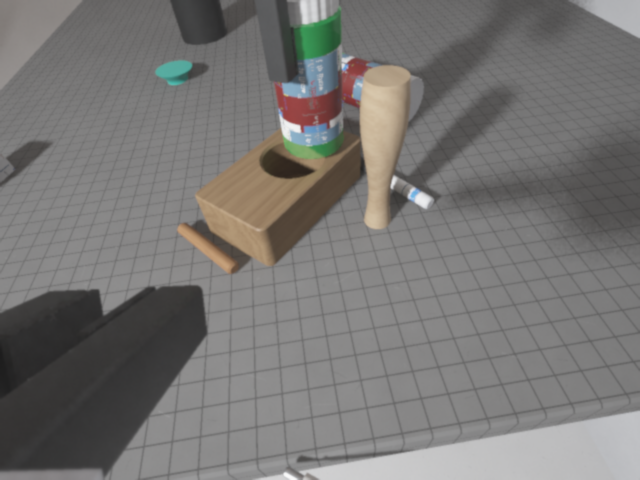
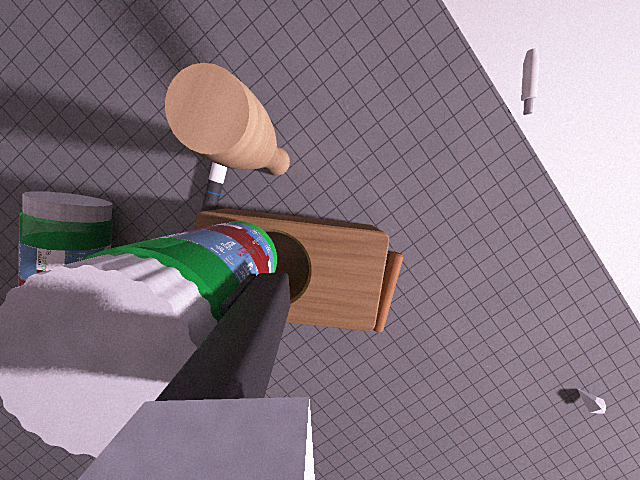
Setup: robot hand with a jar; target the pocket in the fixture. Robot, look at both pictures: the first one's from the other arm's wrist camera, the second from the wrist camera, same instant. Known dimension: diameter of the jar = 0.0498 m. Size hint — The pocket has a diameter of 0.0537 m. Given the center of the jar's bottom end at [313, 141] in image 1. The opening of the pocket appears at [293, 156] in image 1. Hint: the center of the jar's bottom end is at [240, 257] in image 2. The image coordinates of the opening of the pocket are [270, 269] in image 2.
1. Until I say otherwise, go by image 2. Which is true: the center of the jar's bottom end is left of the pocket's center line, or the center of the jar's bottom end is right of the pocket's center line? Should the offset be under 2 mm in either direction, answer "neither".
left
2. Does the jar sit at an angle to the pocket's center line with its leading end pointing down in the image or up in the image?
down
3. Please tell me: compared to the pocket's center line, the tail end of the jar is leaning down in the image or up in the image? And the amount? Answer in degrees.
2° up
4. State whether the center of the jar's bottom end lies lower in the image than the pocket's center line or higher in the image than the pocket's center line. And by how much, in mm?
9.8 mm higher
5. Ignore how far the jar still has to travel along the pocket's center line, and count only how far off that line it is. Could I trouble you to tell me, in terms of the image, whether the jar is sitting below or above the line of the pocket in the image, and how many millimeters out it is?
Above, 9.8 mm
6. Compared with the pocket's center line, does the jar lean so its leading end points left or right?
left
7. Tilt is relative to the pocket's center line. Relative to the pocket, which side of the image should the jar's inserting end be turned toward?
Right
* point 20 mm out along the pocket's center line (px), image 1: [289, 136]
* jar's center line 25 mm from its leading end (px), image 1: [311, 115]
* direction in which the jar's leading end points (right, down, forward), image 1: [0.07, 0.62, 0.78]
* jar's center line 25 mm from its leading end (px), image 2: [227, 267]
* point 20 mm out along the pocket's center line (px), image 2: [264, 279]
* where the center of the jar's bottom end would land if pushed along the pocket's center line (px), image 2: [242, 255]
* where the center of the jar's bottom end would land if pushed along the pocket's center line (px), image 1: [314, 147]
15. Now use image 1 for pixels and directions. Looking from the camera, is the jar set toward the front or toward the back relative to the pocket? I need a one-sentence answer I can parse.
It is set toward the back.
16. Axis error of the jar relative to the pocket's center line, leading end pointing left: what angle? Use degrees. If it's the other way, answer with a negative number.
0
